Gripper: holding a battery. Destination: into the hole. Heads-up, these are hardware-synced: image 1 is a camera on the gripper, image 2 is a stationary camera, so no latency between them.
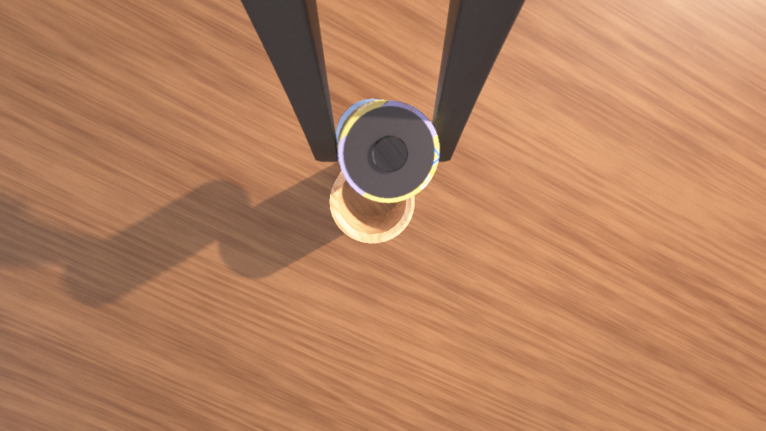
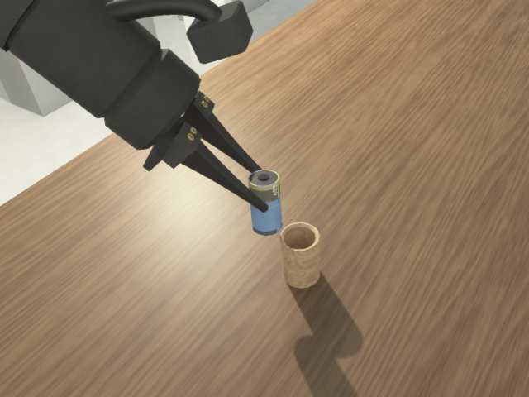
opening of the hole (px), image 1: (372, 203)
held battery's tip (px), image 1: (371, 135)
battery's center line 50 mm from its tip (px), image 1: (389, 153)
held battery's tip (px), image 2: (267, 226)
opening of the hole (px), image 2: (299, 236)
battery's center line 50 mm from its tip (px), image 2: (263, 177)
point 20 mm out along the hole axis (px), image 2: (298, 219)
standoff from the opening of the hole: 10.2 mm
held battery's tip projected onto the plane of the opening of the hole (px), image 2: (268, 234)
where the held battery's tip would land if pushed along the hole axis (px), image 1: (372, 133)
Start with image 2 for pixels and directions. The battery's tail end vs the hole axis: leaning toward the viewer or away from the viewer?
away
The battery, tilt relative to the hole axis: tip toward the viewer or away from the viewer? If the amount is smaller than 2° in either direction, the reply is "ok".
toward
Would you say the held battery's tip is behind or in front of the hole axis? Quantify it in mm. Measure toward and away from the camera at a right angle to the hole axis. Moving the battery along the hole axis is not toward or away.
behind, 4.9 mm
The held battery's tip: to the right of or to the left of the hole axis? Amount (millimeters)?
left, 27.3 mm
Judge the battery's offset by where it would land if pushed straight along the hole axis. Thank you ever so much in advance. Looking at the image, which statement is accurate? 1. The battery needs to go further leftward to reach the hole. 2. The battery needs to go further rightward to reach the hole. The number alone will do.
2
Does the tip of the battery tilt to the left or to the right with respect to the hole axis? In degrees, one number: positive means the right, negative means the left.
-1
